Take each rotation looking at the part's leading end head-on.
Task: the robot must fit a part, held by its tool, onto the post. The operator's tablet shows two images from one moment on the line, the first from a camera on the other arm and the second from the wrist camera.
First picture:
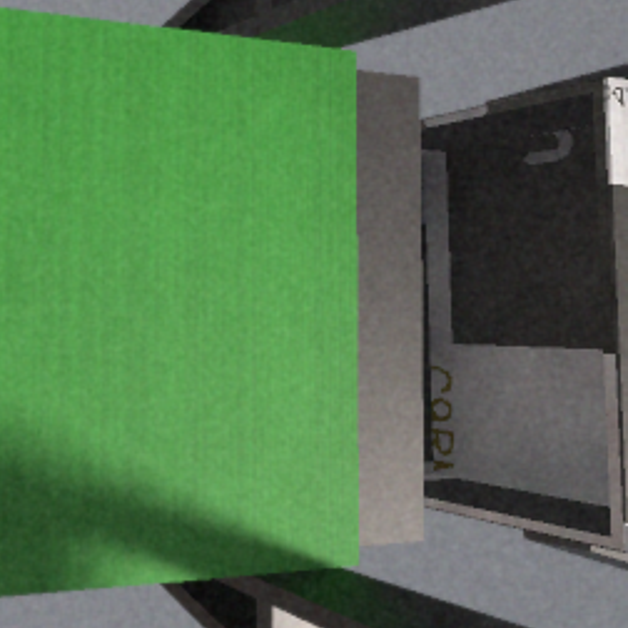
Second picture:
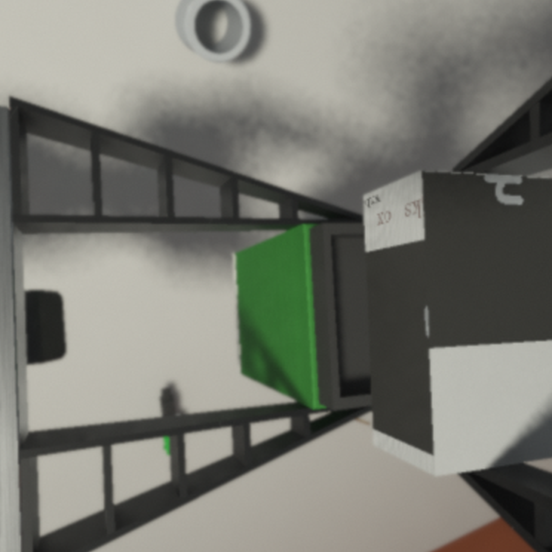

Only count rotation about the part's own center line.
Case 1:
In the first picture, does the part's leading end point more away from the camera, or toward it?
Toward

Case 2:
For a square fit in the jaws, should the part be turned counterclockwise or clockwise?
Counterclockwise

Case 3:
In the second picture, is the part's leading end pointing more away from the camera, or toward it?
Away

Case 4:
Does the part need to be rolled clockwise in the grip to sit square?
No
